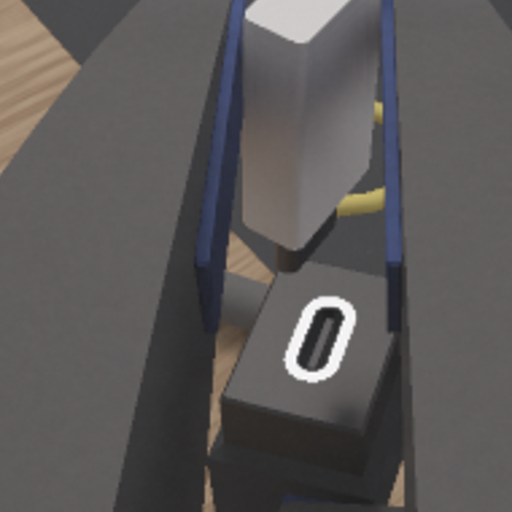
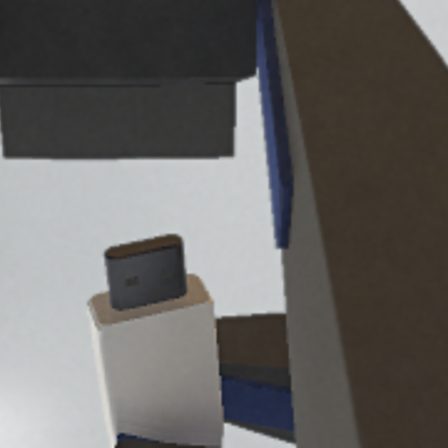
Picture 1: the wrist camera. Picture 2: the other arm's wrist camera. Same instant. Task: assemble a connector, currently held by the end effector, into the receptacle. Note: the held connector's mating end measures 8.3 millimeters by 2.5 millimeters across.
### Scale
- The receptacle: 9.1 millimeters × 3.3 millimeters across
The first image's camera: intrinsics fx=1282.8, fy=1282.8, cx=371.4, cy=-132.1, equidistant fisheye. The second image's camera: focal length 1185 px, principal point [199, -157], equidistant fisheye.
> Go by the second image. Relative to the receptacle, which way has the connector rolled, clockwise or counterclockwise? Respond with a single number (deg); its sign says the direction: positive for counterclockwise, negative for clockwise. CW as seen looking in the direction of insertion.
-16
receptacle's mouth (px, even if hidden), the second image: [121, 117]
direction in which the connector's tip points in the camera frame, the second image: [-0.07, -0.96, -0.28]
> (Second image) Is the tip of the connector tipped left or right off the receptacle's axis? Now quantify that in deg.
4° left
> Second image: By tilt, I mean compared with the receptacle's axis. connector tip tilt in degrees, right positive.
-4
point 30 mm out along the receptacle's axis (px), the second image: [131, 348]
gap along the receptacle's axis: 16 mm
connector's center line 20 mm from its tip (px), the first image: [311, 94]
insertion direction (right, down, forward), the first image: [-0.02, 0.86, 0.52]
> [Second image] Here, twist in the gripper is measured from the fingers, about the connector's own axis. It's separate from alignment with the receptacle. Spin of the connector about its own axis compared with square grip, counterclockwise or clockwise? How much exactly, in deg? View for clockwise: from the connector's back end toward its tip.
31° clockwise
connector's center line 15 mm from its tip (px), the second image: [156, 355]
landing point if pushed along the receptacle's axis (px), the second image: [139, 113]
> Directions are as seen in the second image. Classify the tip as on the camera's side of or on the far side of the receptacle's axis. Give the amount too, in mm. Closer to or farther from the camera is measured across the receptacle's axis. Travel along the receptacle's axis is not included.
1 mm to the far side
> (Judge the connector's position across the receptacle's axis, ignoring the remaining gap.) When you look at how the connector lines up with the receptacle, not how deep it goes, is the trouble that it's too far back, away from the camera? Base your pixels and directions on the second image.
Yes
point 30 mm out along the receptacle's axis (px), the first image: [317, 124]
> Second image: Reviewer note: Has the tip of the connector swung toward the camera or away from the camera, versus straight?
The tip has swung 4° away from the camera.
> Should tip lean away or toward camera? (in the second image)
toward
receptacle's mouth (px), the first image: [320, 338]
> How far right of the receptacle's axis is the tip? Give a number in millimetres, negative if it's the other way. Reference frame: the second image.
2
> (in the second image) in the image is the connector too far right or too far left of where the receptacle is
too far right
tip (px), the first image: [305, 244]
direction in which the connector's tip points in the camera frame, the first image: [-0.06, 0.81, 0.58]
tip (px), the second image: [143, 245]
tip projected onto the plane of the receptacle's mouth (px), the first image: [308, 348]
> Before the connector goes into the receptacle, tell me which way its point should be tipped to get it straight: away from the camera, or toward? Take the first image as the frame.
Toward
